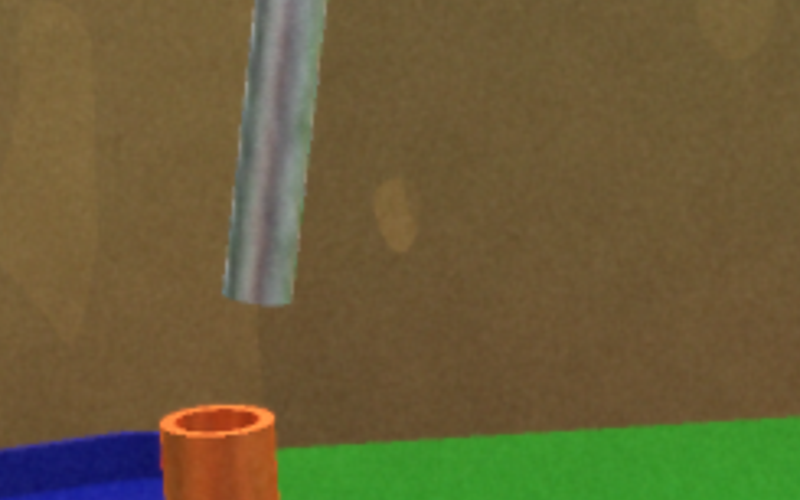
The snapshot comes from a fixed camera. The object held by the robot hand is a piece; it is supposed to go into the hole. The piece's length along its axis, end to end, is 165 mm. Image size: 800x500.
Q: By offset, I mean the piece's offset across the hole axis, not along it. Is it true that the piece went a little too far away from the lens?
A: No

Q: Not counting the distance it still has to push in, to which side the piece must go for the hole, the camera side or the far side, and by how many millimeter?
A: To the far side, 3 mm.

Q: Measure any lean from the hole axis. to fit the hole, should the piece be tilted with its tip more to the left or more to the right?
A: right

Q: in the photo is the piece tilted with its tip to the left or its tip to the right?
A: left

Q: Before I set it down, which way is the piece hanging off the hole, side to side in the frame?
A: Right
